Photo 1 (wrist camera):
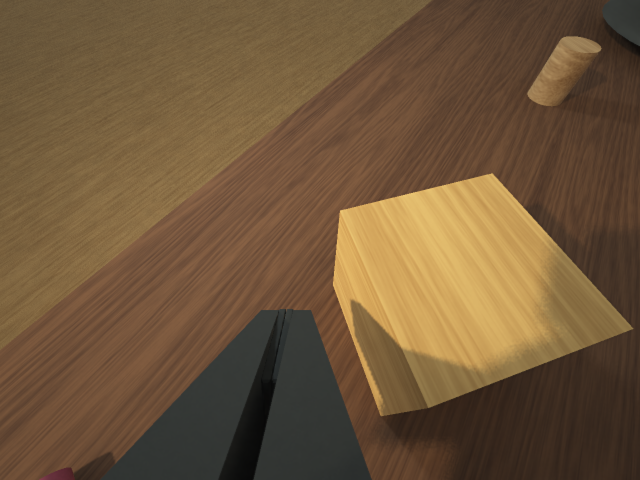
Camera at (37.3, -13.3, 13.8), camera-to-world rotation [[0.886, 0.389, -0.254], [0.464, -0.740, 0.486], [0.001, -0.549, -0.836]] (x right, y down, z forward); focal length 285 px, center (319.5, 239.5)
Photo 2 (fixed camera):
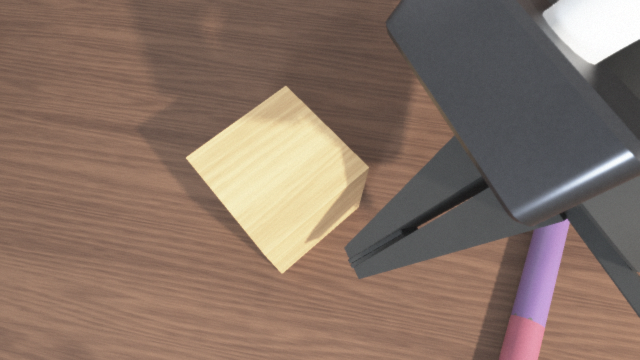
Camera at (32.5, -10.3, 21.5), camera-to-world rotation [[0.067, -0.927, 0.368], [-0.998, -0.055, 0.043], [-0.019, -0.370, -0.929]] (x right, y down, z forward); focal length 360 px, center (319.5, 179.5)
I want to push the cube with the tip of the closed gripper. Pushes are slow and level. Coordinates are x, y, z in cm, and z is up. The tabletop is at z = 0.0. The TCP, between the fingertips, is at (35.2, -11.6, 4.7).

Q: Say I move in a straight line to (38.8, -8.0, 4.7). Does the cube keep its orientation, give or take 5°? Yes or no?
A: Yes

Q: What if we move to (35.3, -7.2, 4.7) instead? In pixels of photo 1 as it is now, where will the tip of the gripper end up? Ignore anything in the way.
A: (348, 231)

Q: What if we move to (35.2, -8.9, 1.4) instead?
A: (324, 299)

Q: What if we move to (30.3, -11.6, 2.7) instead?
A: (190, 289)

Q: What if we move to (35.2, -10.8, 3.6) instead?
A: (301, 322)

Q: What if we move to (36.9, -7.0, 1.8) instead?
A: (374, 278)

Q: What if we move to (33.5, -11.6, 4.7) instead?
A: (241, 307)

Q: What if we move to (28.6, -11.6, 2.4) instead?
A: (162, 276)
